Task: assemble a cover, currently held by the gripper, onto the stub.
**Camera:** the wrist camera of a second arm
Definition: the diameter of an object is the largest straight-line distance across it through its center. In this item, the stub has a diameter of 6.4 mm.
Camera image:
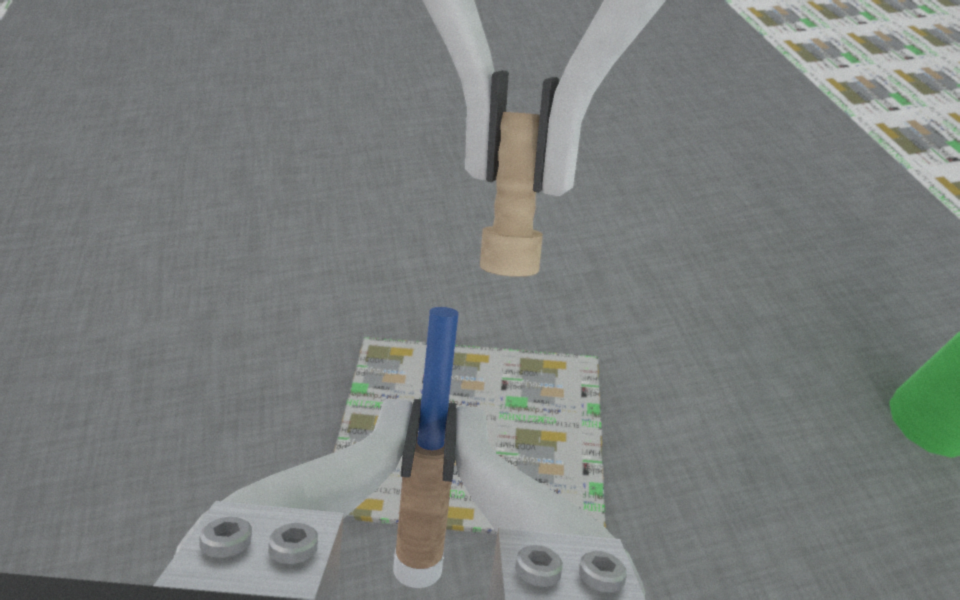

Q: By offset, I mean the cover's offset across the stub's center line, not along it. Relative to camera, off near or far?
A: Far

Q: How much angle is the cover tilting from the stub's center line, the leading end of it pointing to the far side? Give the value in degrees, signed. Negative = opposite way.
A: -1

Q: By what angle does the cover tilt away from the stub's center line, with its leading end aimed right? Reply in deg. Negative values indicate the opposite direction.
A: 2

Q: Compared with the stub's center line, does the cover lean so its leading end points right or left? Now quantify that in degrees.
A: right, 2 deg

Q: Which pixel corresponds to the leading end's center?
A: (509, 268)

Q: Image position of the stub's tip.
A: (444, 311)

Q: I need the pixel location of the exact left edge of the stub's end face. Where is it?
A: (429, 310)

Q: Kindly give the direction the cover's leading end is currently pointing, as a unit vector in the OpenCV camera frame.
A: [-0.07, 0.96, 0.29]

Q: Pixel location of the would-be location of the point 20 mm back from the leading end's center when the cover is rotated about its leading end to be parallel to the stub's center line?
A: (519, 195)

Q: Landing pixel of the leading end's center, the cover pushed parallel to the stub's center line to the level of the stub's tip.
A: (507, 279)
